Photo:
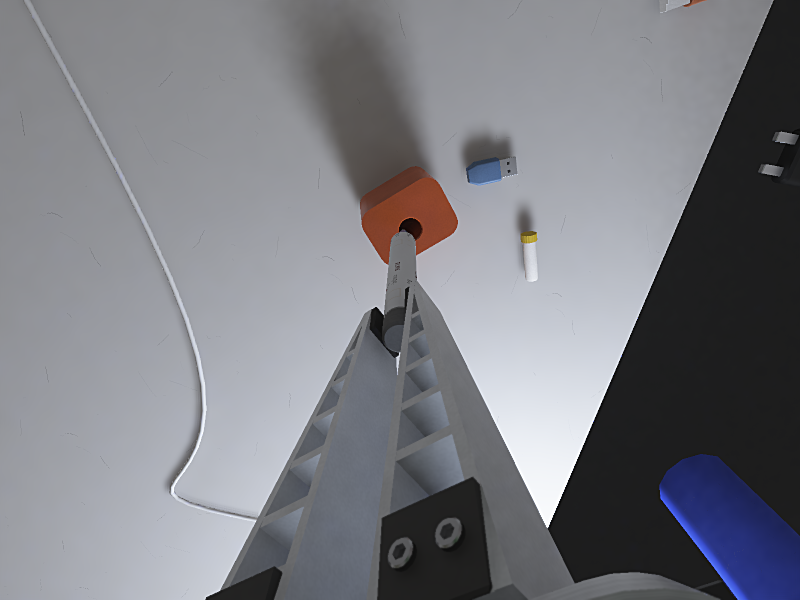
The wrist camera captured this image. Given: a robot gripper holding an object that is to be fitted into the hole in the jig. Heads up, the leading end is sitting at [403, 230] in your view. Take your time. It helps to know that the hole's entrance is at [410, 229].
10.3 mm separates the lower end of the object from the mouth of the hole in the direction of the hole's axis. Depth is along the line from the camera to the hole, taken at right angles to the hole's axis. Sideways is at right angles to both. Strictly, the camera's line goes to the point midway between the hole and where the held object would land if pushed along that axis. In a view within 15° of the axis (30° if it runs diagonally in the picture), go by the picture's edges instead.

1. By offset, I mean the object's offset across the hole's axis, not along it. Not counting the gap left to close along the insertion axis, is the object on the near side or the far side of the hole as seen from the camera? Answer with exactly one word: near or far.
near
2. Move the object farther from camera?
Yes
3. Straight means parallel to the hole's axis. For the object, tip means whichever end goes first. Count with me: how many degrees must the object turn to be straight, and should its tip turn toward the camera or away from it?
2 degrees, away from the camera.
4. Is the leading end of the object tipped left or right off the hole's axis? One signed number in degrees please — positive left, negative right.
-8
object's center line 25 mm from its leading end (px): [403, 246]
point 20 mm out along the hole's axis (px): [414, 238]
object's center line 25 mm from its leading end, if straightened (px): [408, 241]
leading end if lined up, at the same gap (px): [412, 234]
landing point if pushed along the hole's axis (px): [401, 225]
